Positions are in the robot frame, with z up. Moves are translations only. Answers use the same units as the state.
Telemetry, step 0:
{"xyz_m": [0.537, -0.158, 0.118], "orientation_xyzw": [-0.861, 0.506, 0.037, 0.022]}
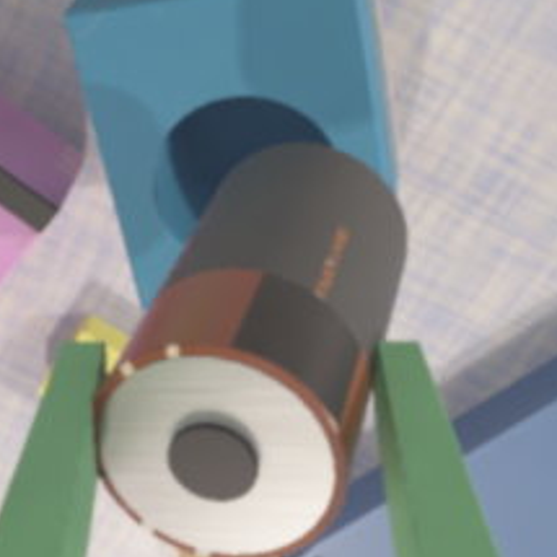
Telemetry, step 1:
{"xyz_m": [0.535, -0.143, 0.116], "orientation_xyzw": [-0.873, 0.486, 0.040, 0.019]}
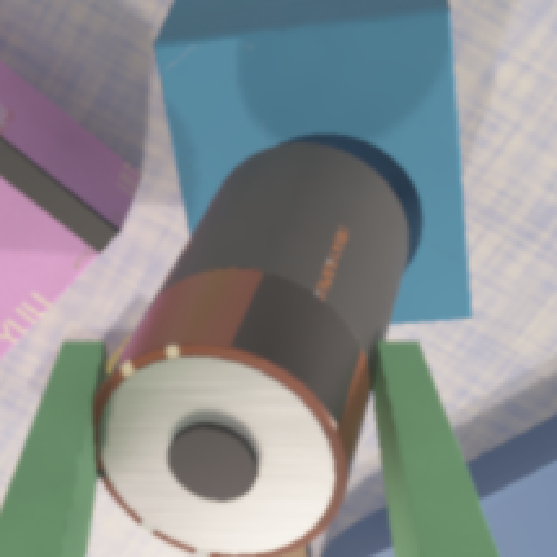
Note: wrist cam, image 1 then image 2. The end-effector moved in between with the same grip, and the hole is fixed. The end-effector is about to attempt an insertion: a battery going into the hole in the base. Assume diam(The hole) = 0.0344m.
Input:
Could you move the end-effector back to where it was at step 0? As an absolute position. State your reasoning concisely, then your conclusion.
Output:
Now at [0.535, -0.143, 0.116]
Move by [0.002, -0.015, 0.002]
x: 0.535 + 0.002 = 0.537
y: -0.143 - 0.015 = -0.158
z: 0.116 + 0.002 = 0.118
Final answer: [0.537, -0.158, 0.118]
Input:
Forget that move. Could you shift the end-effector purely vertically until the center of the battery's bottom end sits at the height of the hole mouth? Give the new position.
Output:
[0.535, -0.143, 0.099]
